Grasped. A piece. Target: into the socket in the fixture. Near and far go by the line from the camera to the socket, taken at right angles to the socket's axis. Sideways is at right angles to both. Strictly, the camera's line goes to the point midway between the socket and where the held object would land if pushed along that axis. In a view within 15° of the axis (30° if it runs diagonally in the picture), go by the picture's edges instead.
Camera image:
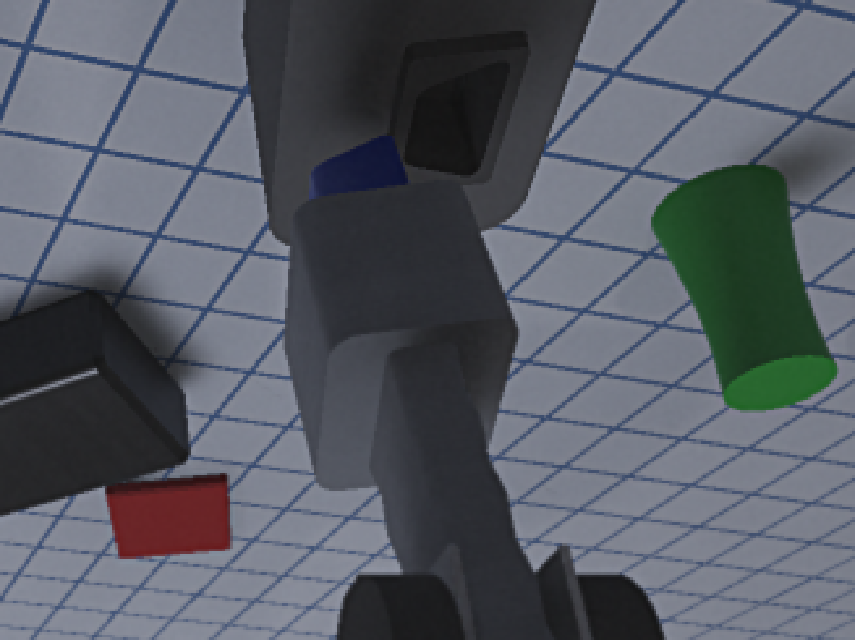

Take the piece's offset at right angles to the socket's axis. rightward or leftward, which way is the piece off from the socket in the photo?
leftward
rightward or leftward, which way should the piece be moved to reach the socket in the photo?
rightward
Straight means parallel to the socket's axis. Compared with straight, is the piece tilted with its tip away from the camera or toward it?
It's tilted with its tip away from the camera.
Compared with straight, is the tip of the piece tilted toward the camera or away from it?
The tip is tilted 8° away from the camera.
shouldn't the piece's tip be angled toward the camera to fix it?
yes
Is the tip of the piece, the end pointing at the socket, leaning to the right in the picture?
No
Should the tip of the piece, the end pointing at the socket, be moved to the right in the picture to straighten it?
Yes
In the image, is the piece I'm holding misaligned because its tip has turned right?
No
